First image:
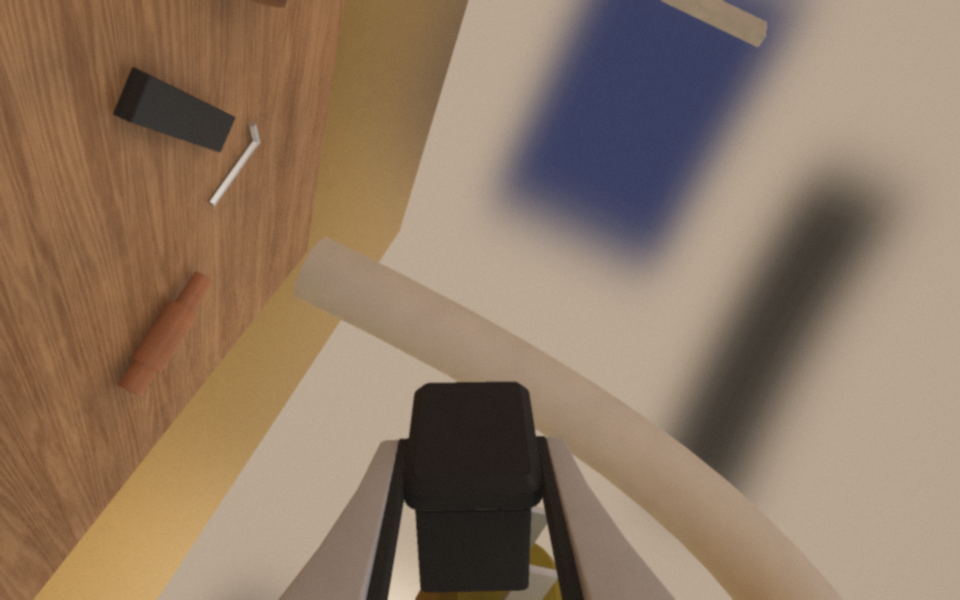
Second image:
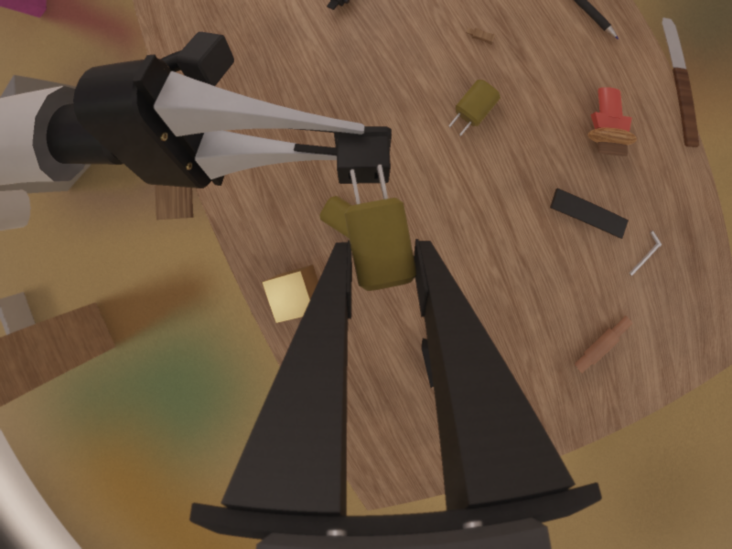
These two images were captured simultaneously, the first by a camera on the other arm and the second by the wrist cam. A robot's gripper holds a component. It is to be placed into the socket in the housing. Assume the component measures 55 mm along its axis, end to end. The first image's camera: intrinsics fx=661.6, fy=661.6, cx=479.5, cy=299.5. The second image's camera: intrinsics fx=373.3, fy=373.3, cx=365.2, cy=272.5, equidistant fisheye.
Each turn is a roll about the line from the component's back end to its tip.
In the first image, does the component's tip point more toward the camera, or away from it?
Toward
